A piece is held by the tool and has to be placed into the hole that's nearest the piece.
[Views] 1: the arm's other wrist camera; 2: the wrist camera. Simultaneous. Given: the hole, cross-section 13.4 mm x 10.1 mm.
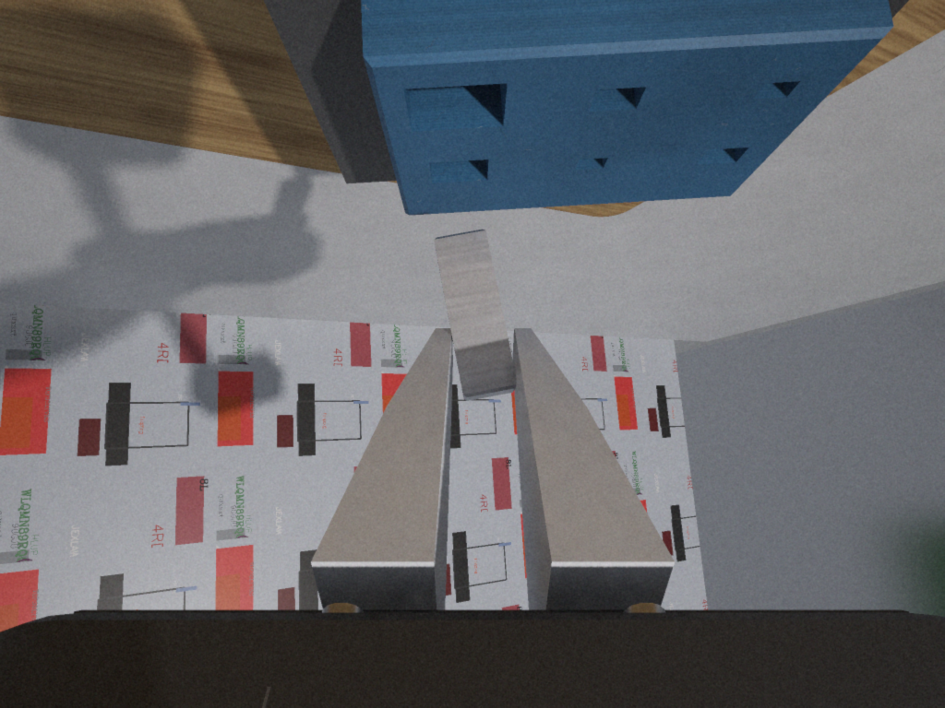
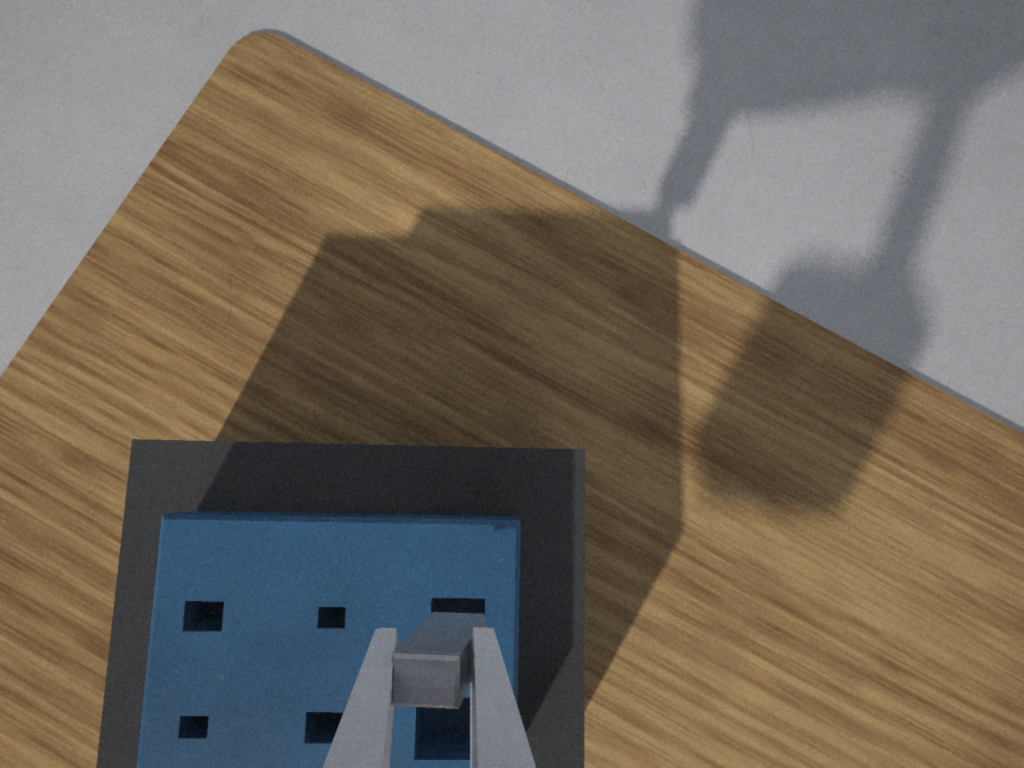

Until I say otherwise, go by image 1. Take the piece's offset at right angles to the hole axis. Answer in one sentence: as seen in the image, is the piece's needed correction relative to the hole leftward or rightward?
Its needed correction is rightward.

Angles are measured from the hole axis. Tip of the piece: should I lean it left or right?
Right.

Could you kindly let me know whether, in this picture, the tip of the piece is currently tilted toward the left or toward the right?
The tip is tilted toward the left.

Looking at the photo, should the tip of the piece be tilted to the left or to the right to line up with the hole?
To the right.
